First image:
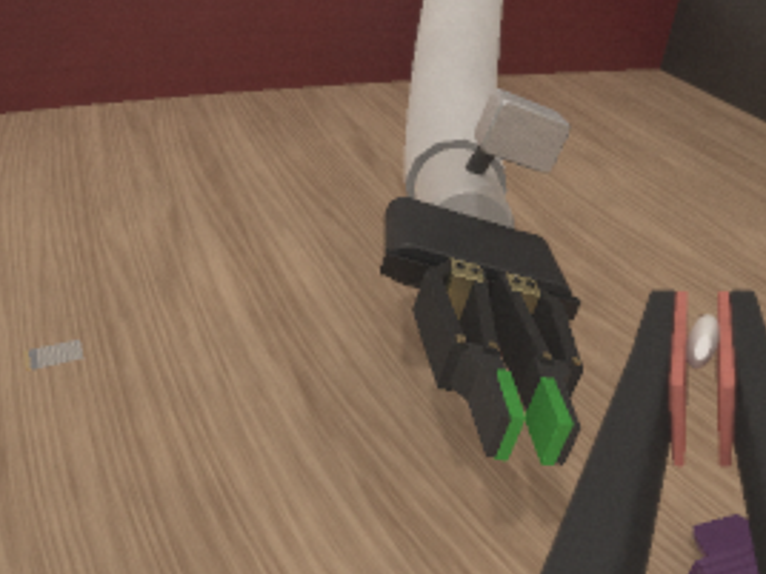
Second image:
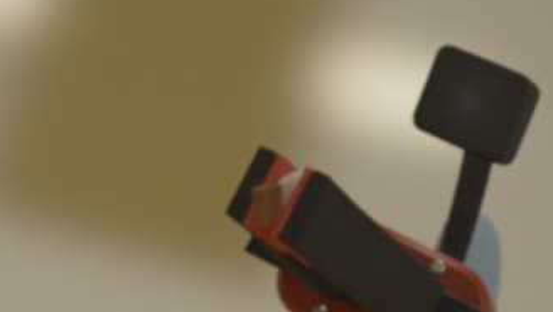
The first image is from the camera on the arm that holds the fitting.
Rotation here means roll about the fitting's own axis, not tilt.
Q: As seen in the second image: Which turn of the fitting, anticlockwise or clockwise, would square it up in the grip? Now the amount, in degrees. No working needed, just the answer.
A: 18° clockwise
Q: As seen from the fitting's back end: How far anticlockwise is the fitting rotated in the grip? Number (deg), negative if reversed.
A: -18
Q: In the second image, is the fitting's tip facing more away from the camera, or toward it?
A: Toward
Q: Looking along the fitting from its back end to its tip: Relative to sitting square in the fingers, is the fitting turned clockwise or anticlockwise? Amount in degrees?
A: 18° clockwise
